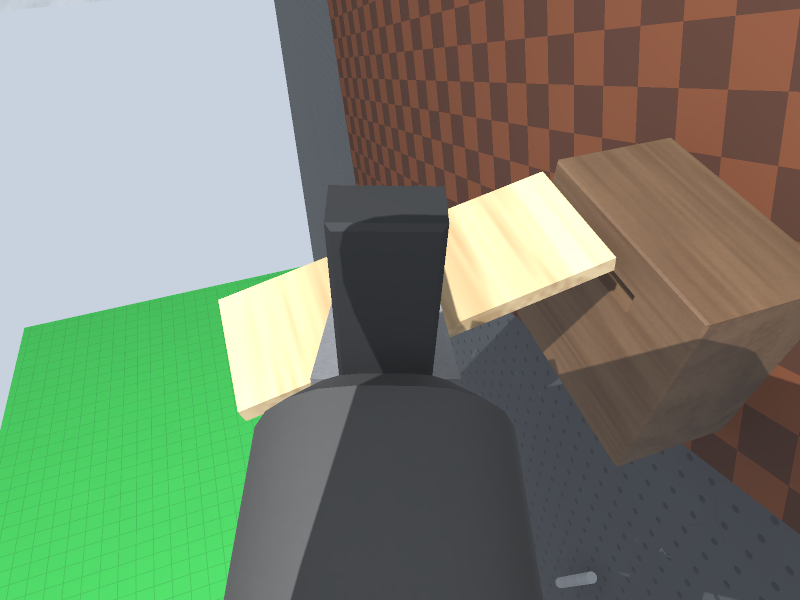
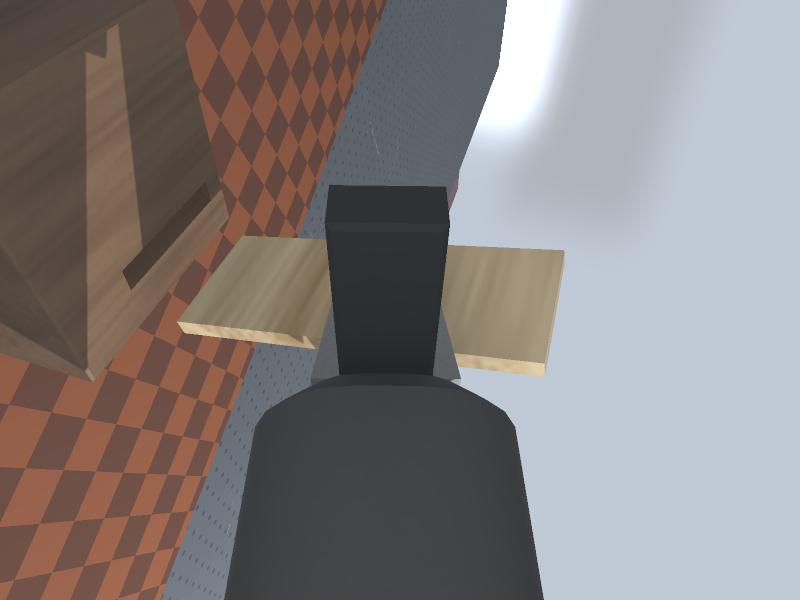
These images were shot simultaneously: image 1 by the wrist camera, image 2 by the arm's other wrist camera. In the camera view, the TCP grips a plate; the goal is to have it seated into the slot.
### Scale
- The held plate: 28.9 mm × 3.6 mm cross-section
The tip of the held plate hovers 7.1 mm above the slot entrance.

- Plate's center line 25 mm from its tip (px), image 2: [310, 288]

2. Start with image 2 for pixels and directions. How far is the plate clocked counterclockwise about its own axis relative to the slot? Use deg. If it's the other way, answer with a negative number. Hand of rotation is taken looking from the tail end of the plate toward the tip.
0
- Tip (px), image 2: [214, 281]
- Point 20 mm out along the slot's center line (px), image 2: [254, 253]

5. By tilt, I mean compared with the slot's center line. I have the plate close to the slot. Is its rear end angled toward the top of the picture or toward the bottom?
Top

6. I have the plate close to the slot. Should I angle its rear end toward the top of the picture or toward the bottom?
Bottom
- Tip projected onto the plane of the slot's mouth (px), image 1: [606, 210]
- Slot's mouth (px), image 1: [591, 256]
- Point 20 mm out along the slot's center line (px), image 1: [511, 276]
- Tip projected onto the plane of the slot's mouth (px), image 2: [187, 273]

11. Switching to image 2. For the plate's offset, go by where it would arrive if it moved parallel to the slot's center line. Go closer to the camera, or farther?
Closer.

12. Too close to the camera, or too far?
Too far.
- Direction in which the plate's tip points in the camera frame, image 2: [-0.93, -0.08, 0.35]
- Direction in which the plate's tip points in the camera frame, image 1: [0.93, -0.37, 0.06]
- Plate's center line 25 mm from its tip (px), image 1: [466, 261]

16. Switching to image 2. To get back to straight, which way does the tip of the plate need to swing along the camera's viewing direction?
Toward the camera

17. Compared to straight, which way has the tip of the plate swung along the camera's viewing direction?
Away from the camera
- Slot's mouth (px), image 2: [170, 232]
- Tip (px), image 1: [576, 217]
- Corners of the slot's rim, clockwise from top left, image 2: [205, 181], [210, 200], [131, 290], [122, 271]

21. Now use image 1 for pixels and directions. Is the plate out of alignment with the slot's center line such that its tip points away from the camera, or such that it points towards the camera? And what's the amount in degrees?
10 deg towards
